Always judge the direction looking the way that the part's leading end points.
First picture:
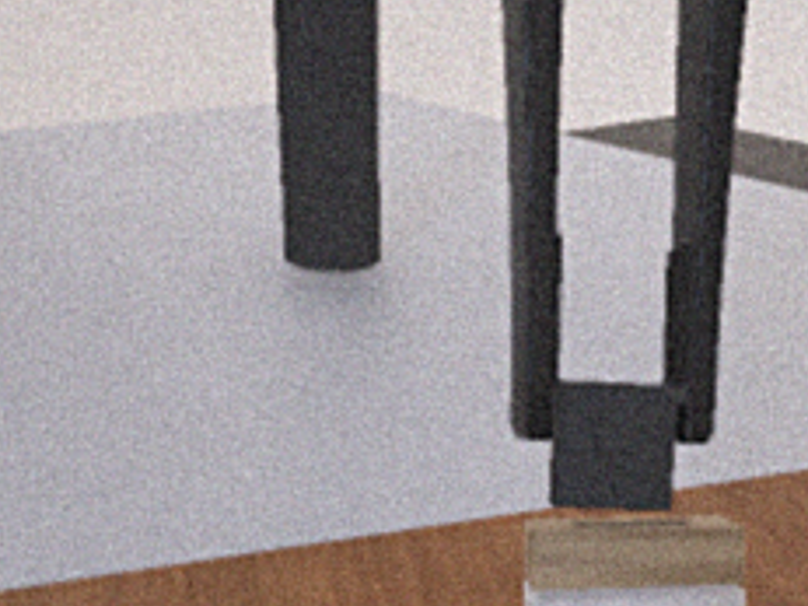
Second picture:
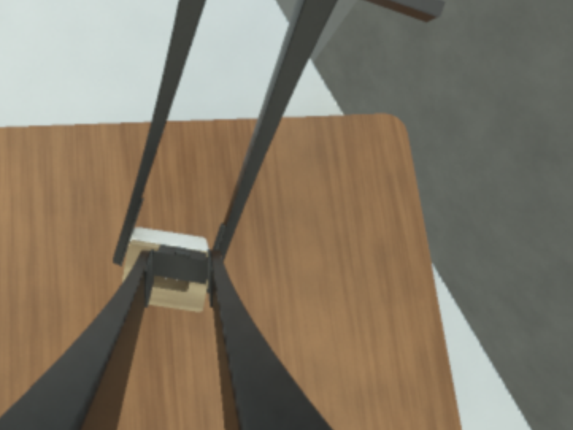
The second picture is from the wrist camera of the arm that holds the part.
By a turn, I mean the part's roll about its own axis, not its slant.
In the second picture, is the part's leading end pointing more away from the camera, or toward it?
away
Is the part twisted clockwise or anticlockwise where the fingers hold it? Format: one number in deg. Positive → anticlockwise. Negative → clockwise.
-11
